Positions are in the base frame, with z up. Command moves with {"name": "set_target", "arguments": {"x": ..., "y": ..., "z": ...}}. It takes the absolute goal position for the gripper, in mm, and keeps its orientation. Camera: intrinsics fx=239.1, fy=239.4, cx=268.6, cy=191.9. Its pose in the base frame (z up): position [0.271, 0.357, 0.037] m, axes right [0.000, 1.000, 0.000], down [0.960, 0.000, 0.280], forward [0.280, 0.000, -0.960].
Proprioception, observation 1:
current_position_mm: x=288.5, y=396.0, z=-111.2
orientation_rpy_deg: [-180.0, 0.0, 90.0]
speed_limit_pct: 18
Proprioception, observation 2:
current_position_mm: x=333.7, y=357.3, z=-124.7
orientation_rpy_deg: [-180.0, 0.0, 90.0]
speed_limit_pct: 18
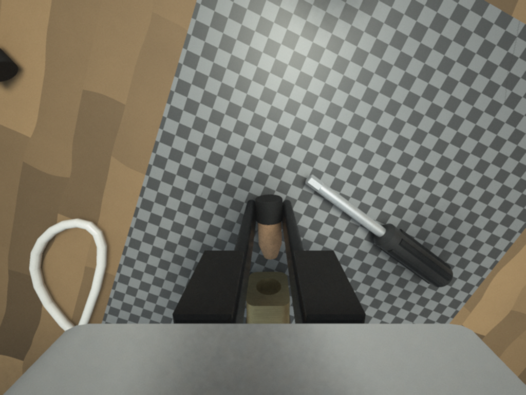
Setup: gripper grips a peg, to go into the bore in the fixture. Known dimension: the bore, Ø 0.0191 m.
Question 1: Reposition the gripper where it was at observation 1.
{"name": "set_target", "arguments": {"x": 288.5, "y": 396.0, "z": -111.2}}
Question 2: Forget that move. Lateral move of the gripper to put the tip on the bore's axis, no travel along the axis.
{"name": "set_target", "arguments": {"x": 333.7, "y": 355.8, "z": -121.7}}
